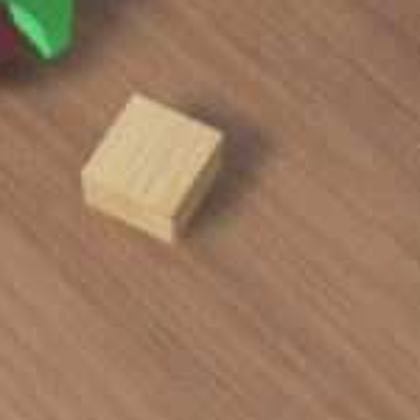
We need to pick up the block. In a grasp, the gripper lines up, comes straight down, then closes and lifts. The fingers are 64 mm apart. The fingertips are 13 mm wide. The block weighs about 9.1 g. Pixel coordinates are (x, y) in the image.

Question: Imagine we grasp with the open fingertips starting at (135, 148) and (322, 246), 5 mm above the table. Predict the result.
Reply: A finger hits the block on the way in.
